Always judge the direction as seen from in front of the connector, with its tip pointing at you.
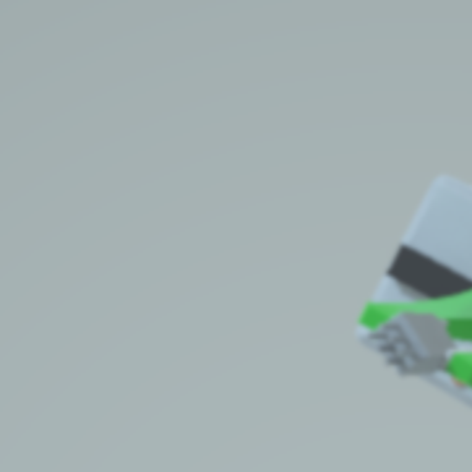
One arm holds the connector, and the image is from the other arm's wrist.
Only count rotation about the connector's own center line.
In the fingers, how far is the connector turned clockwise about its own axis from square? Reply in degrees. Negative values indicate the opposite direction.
27.6
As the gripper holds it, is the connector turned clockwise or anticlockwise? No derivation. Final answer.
Clockwise
